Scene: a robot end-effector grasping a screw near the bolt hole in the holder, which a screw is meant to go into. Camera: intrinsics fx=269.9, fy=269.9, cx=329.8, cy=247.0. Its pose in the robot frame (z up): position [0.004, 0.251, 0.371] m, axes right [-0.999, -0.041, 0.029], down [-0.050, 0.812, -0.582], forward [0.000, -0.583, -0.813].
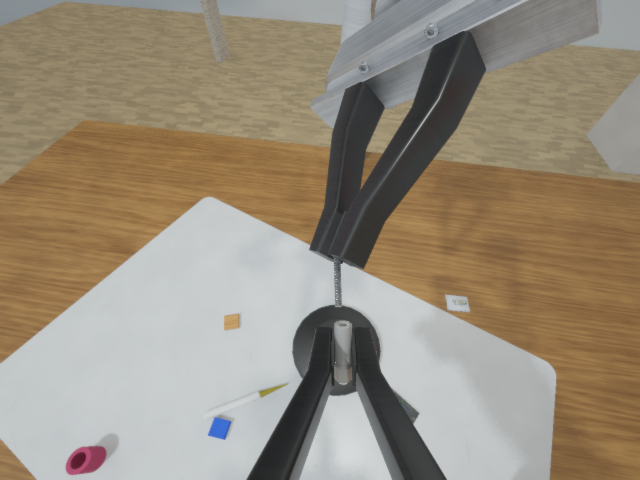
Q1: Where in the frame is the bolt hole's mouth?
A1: (343, 323)

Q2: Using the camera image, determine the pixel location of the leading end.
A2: (338, 306)

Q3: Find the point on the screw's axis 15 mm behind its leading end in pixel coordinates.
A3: (337, 269)

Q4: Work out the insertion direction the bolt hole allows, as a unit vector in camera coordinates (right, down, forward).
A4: [0.01, 0.99, 0.15]

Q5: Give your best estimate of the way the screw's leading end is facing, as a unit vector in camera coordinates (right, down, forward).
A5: [0.04, 0.99, 0.14]

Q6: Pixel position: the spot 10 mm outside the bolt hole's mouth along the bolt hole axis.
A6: (343, 300)

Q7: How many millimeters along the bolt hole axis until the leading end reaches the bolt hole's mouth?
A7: 8 mm

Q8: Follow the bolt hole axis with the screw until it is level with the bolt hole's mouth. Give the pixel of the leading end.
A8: (338, 325)

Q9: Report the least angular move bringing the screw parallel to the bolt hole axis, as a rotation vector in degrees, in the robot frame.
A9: [-1, -1, -1]

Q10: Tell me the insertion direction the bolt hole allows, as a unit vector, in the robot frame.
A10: [-0.06, 0.71, -0.70]

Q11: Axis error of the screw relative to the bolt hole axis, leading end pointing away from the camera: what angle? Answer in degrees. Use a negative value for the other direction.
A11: -0.7

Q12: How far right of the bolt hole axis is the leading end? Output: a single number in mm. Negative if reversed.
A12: -2

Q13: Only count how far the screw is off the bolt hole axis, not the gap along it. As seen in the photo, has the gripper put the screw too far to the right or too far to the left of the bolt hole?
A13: It has put it too far to the left.

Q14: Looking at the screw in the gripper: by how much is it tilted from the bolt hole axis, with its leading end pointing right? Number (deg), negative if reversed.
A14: 1.7

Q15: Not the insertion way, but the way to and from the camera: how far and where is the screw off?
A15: 2 mm too close to the camera

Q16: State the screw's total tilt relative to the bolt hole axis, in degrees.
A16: 1.8°
